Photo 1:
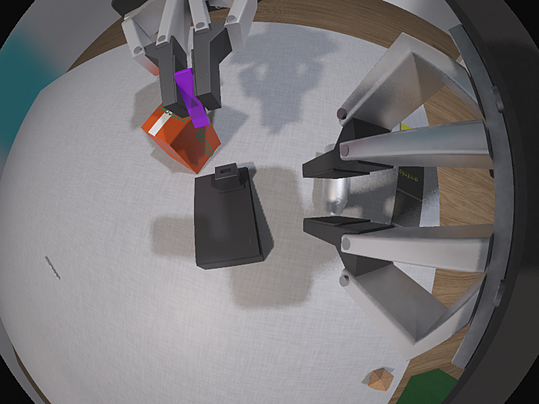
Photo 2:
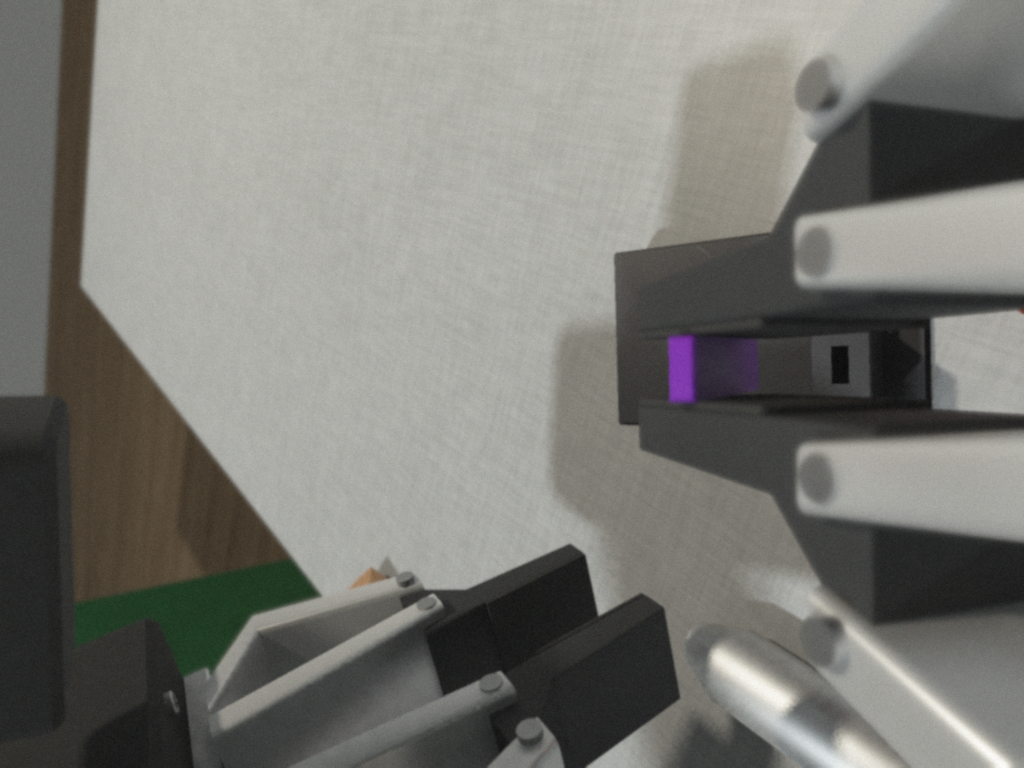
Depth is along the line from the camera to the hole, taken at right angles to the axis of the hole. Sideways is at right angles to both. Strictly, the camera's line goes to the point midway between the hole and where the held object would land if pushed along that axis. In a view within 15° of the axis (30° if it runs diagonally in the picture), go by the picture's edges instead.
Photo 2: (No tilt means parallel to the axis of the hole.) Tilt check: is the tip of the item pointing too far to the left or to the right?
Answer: left

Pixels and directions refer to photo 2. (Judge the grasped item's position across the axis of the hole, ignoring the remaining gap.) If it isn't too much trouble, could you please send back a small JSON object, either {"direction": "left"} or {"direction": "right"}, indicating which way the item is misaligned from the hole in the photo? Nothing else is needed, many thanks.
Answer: {"direction": "left"}

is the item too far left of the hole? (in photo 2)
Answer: yes
